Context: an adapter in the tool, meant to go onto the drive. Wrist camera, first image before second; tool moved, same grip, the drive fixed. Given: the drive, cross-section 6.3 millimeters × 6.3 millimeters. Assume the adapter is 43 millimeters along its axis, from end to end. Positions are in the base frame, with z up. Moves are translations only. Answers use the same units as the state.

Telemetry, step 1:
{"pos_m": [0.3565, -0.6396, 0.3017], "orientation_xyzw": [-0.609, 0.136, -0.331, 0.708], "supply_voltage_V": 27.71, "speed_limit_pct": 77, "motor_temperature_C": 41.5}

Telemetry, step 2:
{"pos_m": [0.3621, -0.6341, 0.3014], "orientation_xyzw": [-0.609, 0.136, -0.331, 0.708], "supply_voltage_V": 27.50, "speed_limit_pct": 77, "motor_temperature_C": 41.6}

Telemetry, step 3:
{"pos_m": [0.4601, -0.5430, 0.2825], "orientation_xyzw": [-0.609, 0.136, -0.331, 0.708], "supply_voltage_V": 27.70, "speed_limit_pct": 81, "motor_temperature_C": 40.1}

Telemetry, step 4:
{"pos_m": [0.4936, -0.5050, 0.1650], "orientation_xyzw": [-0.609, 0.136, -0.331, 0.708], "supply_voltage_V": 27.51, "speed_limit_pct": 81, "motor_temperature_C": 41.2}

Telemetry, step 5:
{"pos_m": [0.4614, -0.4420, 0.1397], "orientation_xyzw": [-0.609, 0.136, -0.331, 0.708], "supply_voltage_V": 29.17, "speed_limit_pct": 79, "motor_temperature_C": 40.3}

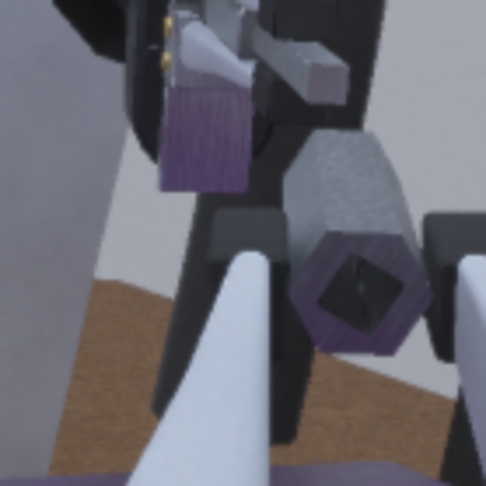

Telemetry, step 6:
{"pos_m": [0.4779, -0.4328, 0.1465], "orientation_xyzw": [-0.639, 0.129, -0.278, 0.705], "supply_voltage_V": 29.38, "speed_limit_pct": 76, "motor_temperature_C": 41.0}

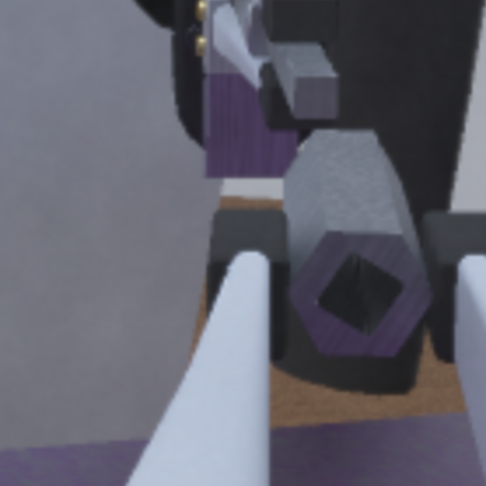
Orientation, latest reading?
[-0.639, 0.129, -0.278, 0.705]
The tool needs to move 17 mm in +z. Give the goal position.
[0.4779, -0.4328, 0.1635]
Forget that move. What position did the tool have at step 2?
[0.3621, -0.6341, 0.3014]
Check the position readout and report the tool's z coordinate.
0.1465
